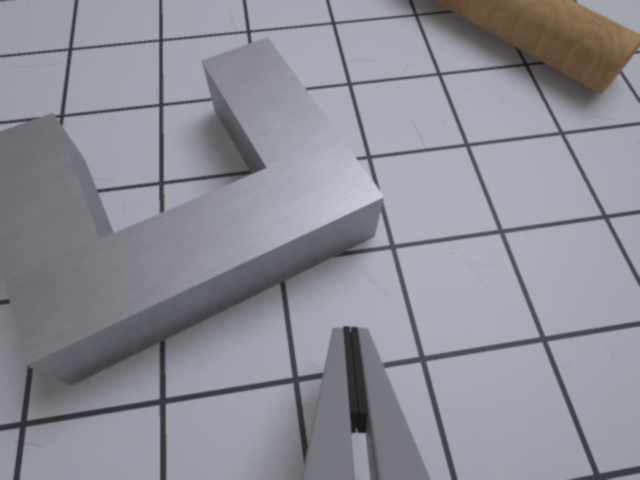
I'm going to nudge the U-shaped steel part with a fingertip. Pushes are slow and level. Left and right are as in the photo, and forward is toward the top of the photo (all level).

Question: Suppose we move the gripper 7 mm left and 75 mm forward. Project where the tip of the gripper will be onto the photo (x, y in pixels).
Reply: [324, 142]

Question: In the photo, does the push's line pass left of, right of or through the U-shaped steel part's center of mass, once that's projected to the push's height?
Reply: Right of it

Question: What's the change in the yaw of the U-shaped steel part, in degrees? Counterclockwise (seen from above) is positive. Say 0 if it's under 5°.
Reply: 24

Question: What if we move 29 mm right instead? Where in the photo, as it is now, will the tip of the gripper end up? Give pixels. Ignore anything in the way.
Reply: [444, 335]

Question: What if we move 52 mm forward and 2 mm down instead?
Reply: [345, 195]

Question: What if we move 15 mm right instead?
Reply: [398, 335]

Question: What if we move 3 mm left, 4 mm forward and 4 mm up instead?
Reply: [339, 319]

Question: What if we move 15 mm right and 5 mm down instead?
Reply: [397, 340]

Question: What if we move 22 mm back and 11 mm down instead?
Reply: [349, 416]
